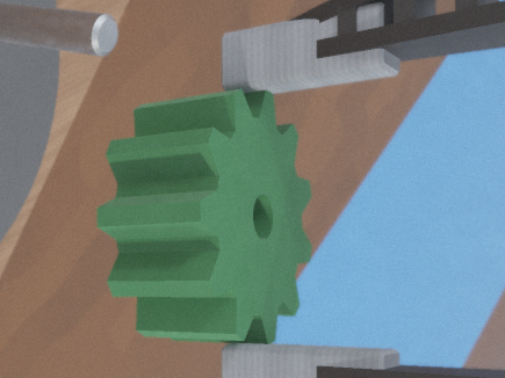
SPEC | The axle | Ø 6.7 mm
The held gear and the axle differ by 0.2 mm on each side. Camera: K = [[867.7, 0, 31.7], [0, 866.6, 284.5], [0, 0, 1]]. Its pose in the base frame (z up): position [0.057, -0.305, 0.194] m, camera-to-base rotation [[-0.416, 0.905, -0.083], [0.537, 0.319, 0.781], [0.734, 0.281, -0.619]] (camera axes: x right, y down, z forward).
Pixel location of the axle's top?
(107, 35)
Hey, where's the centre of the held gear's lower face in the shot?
(165, 222)
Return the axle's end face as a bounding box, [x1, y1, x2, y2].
[97, 19, 117, 52]
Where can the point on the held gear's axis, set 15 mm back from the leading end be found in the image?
(249, 217)
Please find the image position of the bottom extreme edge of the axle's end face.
(104, 52)
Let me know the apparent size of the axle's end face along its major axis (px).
34 px
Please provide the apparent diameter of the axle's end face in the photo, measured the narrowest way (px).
20 px
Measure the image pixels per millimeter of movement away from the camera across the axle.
3.8
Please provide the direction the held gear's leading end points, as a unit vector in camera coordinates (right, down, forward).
[-0.77, 0.00, 0.64]
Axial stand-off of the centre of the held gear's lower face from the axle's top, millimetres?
13.7 mm
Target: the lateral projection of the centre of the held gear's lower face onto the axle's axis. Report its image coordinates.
(178, 45)
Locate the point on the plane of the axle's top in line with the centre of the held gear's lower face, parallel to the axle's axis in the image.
(101, 203)
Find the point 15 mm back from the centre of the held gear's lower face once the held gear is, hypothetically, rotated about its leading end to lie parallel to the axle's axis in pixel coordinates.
(245, 244)
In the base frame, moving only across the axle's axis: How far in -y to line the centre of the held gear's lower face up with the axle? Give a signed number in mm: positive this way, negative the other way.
17.4
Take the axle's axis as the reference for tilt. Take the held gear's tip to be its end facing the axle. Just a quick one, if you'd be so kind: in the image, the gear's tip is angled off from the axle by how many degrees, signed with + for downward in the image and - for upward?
+16°
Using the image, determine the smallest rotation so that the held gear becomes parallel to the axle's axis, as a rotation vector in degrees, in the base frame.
[-5, 16, 0]
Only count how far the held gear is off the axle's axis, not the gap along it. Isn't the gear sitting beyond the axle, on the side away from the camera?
Yes
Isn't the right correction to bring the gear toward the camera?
Yes
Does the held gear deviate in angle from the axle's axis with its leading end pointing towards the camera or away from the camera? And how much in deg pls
towards, 1°
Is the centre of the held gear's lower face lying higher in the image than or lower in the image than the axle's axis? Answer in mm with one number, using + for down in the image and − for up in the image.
27.5
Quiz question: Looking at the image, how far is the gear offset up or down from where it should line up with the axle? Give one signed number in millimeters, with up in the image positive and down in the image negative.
-27.5 mm
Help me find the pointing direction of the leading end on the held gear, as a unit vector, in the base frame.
[0.27, 0.08, -0.96]
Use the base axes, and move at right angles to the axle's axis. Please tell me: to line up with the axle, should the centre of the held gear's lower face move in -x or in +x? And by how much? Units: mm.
-x, 22.8 mm
